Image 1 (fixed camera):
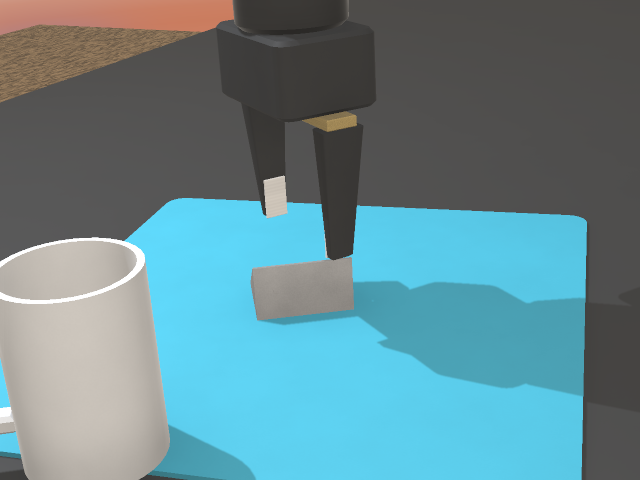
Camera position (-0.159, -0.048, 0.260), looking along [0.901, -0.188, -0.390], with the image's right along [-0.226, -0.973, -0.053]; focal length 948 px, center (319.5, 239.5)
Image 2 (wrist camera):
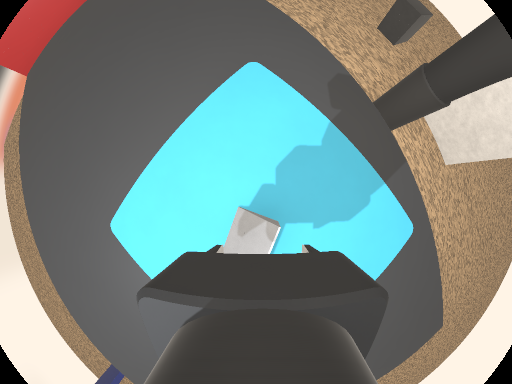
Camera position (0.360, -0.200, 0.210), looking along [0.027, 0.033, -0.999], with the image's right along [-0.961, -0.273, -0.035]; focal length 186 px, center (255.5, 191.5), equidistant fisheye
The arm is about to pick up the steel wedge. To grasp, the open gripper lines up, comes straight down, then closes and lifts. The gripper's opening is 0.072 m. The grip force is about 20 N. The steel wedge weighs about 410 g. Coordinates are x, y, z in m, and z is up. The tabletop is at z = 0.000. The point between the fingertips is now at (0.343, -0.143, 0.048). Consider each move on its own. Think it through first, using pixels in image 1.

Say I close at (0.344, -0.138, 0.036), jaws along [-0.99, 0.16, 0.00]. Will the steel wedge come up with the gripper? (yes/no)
Open fingertips: (294, 229) and (300, 278)
Their height above the table: 0.036 m
Way in: clear.
Between the pads: nothing. They close 0.003 m short of it.
Answer: no

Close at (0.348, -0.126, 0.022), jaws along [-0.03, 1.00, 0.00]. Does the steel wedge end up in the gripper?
Open fingertips: (217, 285) and (335, 266)
Their height above the table: 0.022 m
Way in: a finger hits the steel wedge at (338, 261).
Answer: No.

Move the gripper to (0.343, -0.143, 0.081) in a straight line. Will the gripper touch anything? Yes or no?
Path of the gripper's tip: (305, 234) to (302, 181)
Height above the table: 0.048 m to 0.081 m
Nothing is in the way.
Answer: No

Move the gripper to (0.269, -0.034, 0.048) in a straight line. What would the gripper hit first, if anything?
Path of the gripper's tip: (305, 234) to (119, 319)
Height above the table: 0.048 m to 0.048 m
After 0.116 m, a finger hits the mug at (141, 252).
Answer: The mug
